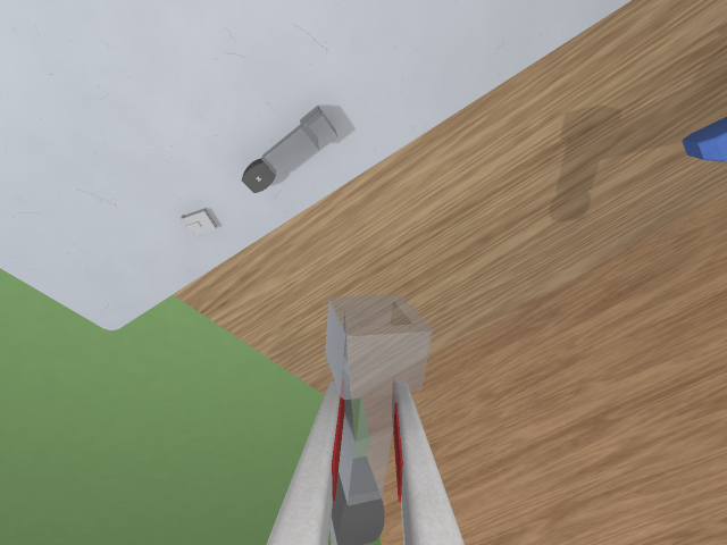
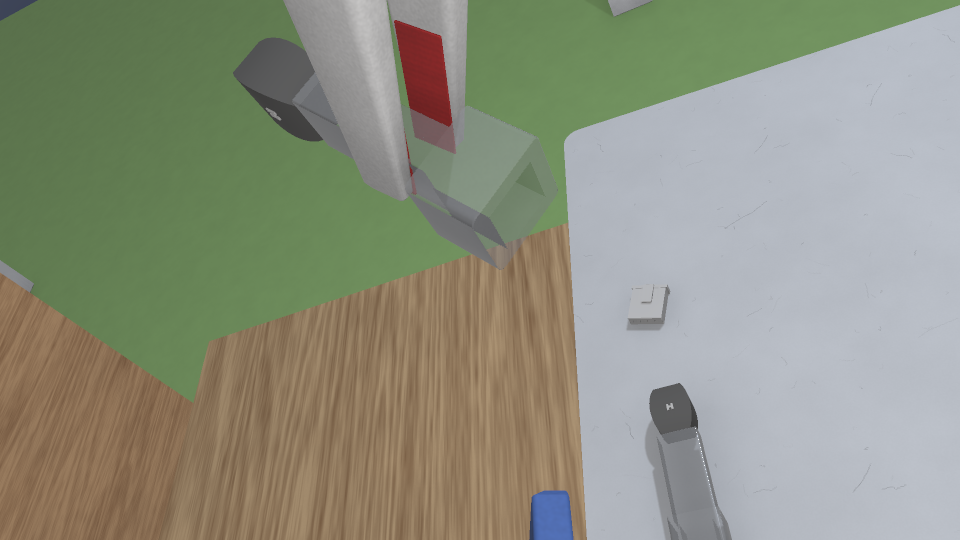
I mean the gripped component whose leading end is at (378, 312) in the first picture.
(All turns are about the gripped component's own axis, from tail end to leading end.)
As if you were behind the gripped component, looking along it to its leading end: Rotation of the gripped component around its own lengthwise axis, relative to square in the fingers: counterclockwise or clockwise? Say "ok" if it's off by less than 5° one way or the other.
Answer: clockwise
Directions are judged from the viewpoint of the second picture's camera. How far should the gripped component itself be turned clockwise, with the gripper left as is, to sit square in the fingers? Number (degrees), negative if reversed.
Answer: 17.9
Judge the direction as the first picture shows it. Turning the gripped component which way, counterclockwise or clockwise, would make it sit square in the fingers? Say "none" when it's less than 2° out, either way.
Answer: clockwise
